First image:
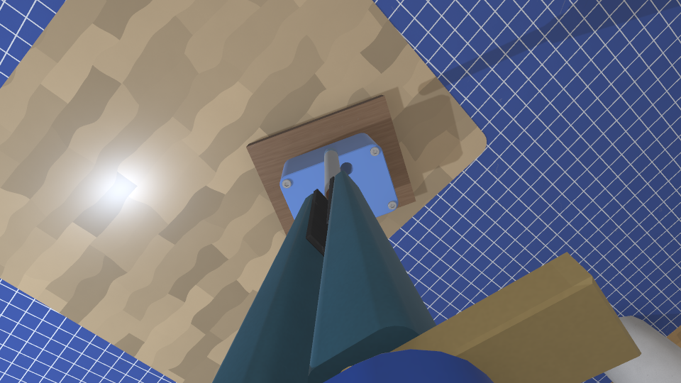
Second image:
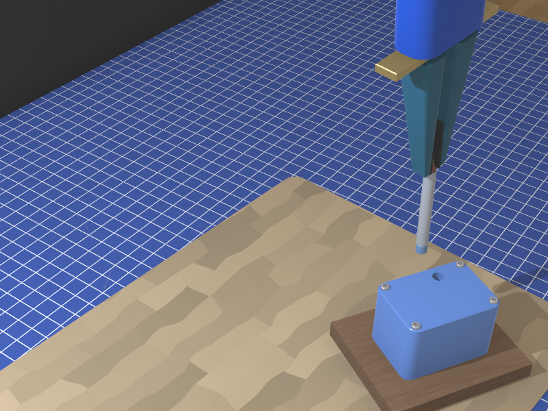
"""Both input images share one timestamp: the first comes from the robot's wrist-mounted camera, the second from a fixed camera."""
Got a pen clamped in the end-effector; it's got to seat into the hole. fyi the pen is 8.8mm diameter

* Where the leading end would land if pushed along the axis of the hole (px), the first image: (329, 149)

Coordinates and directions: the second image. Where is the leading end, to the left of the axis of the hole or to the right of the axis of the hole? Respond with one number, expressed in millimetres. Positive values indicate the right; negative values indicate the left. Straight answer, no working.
-16

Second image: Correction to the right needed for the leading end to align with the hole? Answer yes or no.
Yes
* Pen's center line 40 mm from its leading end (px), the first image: (332, 171)
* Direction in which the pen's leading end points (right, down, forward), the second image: [0.02, 0.78, 0.63]
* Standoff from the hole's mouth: 14 mm
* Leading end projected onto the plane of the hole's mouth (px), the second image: (418, 264)
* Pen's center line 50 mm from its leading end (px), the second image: (427, 198)

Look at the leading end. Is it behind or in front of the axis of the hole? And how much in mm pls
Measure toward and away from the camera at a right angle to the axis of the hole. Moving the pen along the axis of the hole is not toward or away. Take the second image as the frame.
Behind, 9 mm

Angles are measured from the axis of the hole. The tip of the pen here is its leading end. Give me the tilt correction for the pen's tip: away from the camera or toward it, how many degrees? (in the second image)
Toward the camera, 2°

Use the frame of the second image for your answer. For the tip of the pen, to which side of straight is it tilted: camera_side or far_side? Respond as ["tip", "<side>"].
["tip", "far_side"]
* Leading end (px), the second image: (421, 251)
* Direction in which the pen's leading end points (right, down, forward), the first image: [-0.05, -0.34, 0.94]

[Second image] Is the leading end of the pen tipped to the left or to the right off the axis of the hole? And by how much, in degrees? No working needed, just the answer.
Right, 2 degrees

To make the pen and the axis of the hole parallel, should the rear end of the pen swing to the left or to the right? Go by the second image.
Right
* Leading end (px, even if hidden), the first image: (331, 153)
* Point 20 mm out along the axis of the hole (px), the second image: (442, 256)
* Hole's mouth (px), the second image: (438, 276)
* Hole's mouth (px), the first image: (346, 168)

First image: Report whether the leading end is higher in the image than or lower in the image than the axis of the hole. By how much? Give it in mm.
Higher, 14 mm

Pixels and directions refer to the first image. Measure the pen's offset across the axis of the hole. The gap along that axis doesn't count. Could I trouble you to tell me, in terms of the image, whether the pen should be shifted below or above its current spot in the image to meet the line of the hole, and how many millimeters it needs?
Below, 14 mm
